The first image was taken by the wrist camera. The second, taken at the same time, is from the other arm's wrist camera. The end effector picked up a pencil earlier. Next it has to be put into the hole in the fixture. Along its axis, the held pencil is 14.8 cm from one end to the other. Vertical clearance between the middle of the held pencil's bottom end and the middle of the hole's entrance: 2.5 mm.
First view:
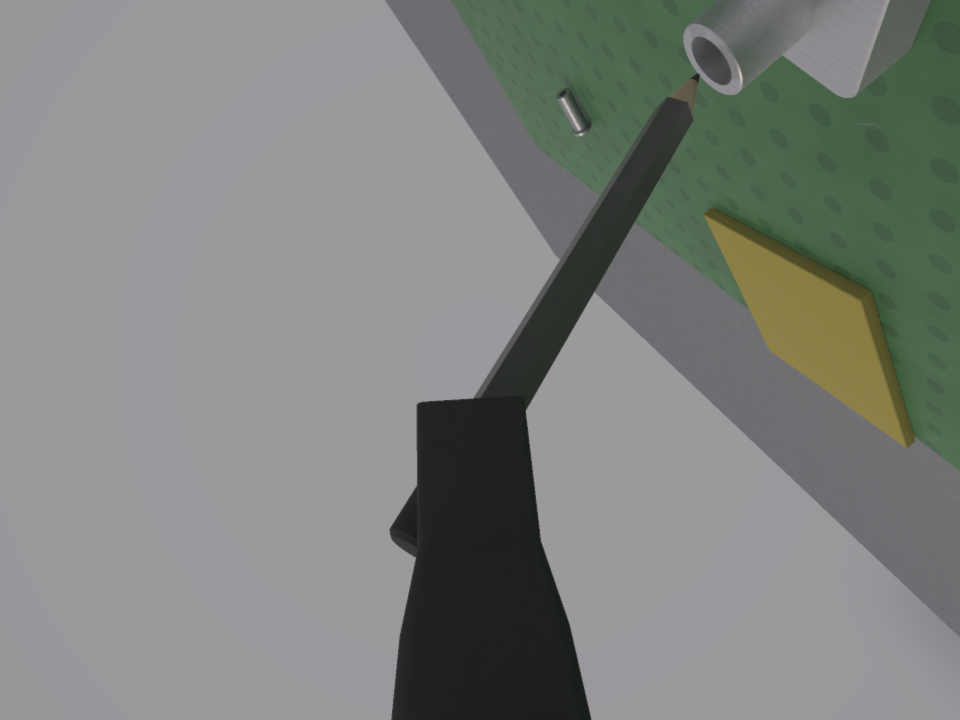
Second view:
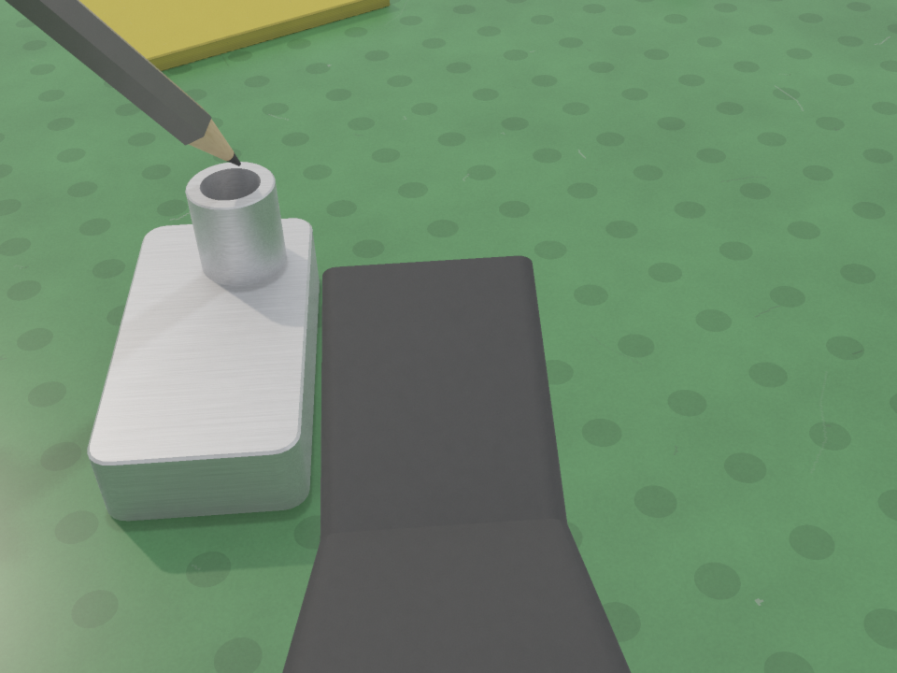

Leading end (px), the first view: [697, 74]
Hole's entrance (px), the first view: [711, 61]
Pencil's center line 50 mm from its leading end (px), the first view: [627, 192]
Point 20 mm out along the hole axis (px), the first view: [652, 112]
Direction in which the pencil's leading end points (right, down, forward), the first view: [0.48, -0.75, 0.45]
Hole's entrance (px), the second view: [230, 184]
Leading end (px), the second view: [239, 164]
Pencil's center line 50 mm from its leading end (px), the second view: [99, 47]
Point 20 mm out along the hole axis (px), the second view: [216, 111]
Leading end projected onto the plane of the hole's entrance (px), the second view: [241, 173]
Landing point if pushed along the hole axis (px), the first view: [705, 68]
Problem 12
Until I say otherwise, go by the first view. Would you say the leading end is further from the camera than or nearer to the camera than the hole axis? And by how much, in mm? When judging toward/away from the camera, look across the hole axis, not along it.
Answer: Further, 5 mm
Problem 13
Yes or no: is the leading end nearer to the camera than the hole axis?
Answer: No
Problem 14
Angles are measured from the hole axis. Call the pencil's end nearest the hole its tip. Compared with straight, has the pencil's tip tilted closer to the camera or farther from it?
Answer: Farther from the camera.
